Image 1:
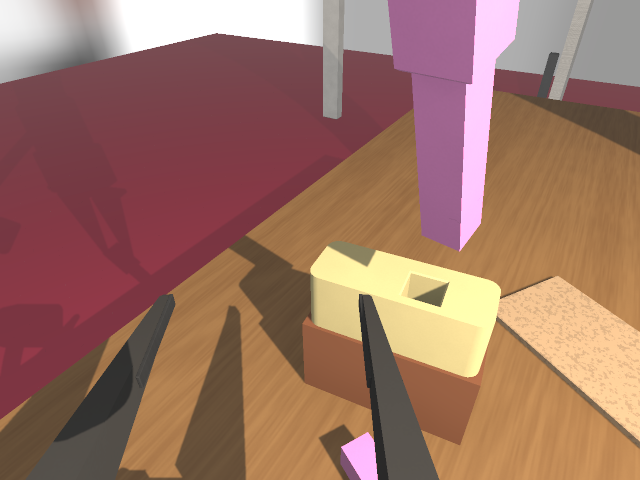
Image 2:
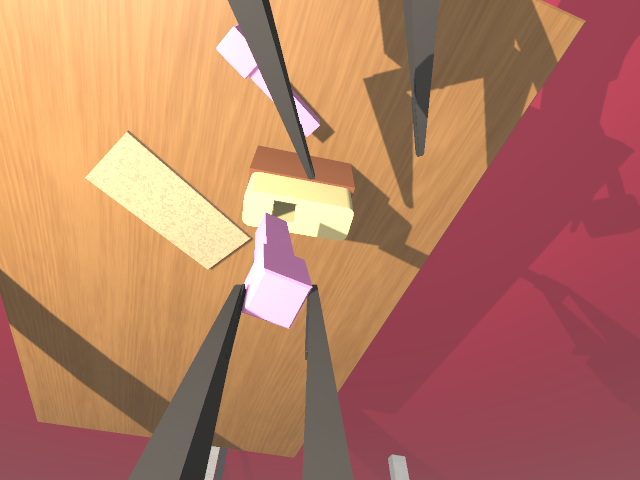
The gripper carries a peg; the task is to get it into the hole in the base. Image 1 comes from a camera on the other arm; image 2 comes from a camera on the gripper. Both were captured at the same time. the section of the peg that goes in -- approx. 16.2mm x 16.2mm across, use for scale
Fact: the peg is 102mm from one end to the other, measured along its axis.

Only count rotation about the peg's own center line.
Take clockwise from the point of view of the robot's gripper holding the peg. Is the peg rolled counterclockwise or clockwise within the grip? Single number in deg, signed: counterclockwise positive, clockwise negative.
-27

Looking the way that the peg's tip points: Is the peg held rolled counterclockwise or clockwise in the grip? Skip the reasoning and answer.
clockwise
